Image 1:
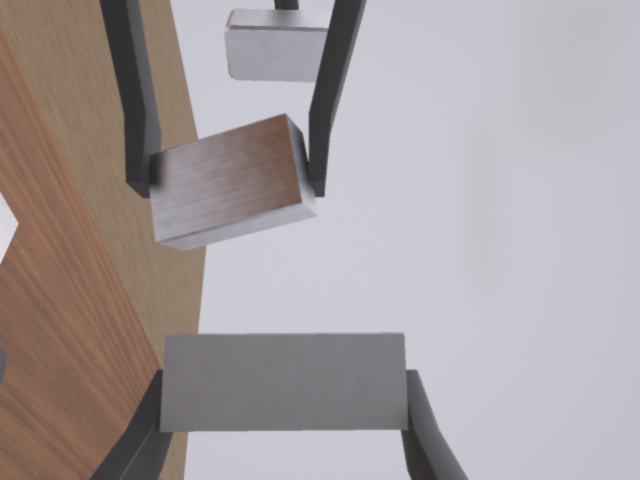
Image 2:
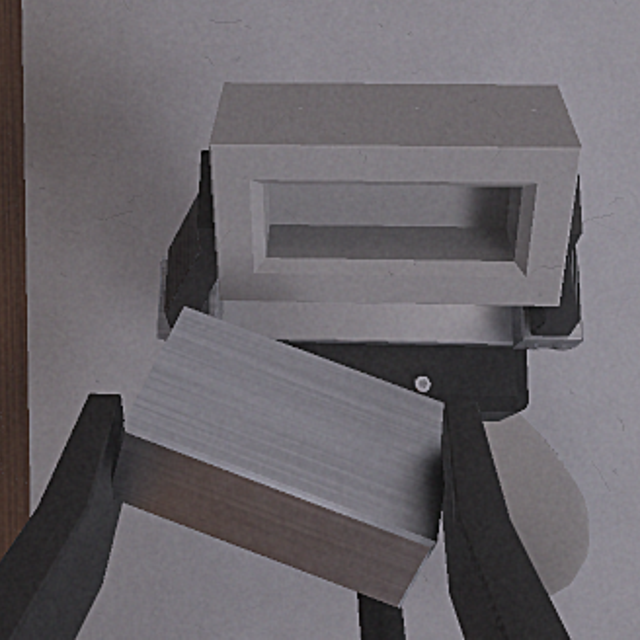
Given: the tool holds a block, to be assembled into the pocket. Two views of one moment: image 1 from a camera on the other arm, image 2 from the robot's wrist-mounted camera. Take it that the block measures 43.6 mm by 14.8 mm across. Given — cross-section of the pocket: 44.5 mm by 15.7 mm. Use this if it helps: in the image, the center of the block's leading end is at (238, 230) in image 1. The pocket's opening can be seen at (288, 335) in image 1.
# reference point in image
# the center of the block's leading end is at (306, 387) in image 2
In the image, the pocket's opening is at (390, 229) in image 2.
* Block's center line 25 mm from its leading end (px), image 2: (267, 511)
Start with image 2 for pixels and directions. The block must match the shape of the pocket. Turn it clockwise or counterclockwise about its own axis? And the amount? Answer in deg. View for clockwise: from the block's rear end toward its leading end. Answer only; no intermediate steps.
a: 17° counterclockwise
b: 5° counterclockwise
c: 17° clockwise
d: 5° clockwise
a
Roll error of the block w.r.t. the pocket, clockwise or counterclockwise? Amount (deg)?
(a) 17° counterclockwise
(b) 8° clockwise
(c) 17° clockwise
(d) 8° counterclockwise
c
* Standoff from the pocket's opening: 29 mm
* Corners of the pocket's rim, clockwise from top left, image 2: (261, 189), (524, 192), (515, 268), (264, 264)
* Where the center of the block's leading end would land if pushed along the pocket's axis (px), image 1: (235, 334)
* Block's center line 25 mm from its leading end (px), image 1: (225, 148)
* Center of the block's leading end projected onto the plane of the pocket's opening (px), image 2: (312, 276)
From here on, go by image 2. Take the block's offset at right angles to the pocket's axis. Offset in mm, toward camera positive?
-10 mm
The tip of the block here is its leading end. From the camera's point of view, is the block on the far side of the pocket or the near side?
The far side
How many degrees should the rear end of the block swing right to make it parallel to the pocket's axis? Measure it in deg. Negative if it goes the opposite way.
+10
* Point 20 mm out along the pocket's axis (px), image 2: (394, 300)
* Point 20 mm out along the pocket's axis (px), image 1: (288, 266)
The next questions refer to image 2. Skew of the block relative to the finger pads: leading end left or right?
Right
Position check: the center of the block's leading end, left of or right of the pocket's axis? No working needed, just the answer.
Left
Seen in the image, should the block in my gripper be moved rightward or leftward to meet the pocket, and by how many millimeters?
Rightward, 14 mm
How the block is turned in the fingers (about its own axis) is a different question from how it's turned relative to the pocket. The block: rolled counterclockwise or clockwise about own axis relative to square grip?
Clockwise
